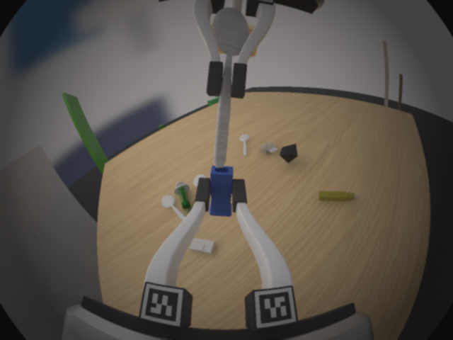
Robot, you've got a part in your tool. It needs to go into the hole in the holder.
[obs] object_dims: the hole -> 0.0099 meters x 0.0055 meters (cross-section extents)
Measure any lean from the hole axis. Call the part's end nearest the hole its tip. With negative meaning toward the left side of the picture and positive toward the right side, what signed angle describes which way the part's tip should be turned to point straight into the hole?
+3°
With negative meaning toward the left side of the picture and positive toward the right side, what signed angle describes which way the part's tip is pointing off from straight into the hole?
-3°
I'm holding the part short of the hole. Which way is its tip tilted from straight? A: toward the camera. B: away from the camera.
A
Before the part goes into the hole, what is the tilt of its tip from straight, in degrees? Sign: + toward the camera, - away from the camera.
+20°
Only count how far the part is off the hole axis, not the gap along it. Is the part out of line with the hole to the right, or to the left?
left
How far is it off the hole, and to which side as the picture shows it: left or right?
1.8 mm to the left
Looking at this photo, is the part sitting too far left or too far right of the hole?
It's sitting too far left.
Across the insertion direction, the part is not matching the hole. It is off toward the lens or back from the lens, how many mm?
Toward the lens, 2.2 mm.
